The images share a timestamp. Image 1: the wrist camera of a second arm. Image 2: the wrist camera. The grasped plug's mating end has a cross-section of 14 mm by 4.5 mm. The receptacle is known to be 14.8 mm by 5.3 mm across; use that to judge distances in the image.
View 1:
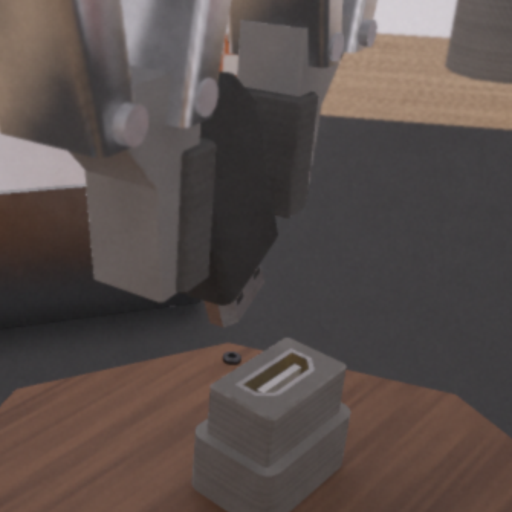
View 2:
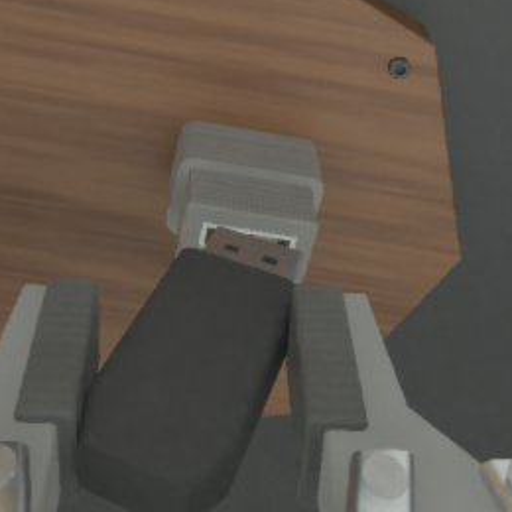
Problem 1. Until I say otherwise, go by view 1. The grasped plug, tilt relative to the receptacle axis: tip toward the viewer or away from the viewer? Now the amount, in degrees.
away, 20°

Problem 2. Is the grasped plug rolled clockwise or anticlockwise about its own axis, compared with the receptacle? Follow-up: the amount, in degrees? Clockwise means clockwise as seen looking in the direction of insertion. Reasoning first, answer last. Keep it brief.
Across its tip, its midline runs from (229, 295) to (251, 302)
Matched to the receptacle, that would run from (230, 294) to (250, 304)
So it's rolled about 9° anticlockwise
Answer: anticlockwise, 9°

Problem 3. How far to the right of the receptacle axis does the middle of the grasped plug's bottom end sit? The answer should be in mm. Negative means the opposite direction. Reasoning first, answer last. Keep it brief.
Tip at (240, 299), receptacle at (280, 374)
Gap along the axis ≈ 11.2 mm
Pushed straight in, it lands at (235, 353)
Its miss has a component of 46.5 px to the left
Scale that way ≈ 5.67 px/mm
Offset = 46.5 / 5.67 = 8.2 mm
Answer: -8.2

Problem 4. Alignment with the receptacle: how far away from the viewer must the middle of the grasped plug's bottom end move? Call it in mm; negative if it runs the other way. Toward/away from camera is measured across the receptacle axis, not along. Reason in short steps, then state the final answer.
View 1: tip at (240, 299), receptacle at (280, 374)
View 2: tip at (259, 249), receptacle at (246, 245)
Let g be the gap along the axis, d the offset away from view 1's camera, and s the offset to the right in view 1
s ≈ -8.2 mm
In view 1 it looks 11.9 mm out along the axis: 0.83 g + 0.55 d + 0.02 s = 11.9
In view 2 it looks 2.0 mm across the axis (right is positive): 0.94 d + 0.33 s = 2.0
Solving: g = 11.2 mm, d = 5.0 mm
Answer: -5.0

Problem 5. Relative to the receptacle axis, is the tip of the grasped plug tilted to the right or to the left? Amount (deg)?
right, 11°

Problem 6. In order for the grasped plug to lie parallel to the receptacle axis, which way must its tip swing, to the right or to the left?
left

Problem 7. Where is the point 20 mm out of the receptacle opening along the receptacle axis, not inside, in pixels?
(292, 272)

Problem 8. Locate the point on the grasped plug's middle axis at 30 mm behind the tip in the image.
(210, 166)

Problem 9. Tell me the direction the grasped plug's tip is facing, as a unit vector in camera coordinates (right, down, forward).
[0.22, 0.71, 0.67]

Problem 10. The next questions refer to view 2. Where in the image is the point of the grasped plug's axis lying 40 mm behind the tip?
(140, 469)

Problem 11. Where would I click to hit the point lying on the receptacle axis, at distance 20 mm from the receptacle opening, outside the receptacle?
(250, 341)

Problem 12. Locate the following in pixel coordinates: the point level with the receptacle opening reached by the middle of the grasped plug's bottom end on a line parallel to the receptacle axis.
(255, 201)

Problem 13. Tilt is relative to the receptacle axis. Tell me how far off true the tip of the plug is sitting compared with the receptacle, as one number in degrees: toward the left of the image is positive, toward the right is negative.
-22°

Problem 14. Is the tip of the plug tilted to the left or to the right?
The tip is tilted to the right.
